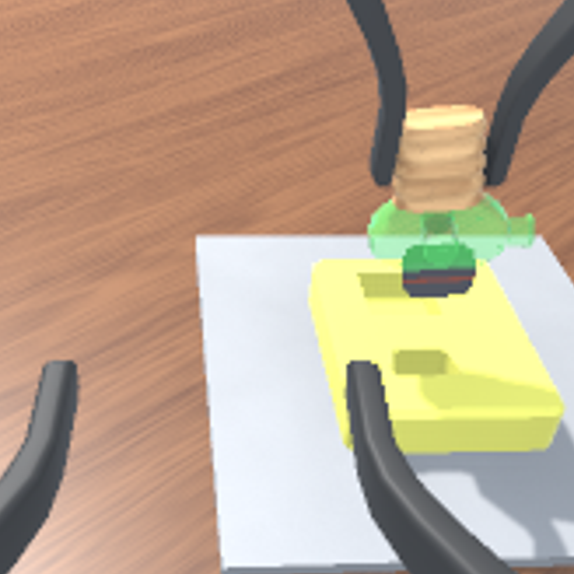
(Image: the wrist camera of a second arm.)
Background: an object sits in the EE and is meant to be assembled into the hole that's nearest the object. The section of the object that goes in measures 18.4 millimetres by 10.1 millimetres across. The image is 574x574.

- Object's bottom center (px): x=437, y=289
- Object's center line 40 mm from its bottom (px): x=438, y=143
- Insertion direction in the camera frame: [-0.04, 0.74, 0.67]
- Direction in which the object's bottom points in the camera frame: [0.14, 0.80, 0.58]
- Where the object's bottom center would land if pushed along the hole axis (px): x=421, y=351
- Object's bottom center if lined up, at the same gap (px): x=440, y=298
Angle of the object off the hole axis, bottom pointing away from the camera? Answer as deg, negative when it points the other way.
-3
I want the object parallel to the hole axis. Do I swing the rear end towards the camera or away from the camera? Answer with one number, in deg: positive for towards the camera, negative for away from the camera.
3
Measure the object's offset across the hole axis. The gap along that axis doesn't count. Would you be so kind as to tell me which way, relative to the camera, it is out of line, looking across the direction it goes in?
Away from the camera
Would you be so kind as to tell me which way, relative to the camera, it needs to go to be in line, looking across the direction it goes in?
Toward the camera
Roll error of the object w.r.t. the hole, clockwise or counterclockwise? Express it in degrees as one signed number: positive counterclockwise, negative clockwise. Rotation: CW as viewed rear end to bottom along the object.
-12
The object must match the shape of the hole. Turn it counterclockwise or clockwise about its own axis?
Counterclockwise
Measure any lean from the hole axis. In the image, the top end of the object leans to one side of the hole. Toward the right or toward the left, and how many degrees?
Toward the left, 12°
